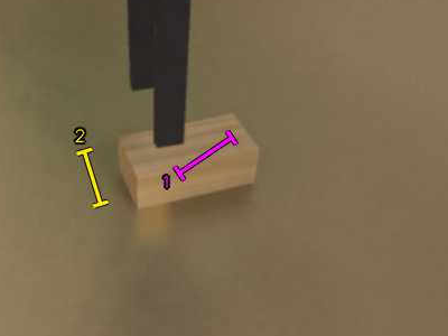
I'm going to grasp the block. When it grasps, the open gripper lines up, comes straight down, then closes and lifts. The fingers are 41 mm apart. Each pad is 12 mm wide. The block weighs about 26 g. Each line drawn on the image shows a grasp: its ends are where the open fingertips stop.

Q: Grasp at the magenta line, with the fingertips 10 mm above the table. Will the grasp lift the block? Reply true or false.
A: false
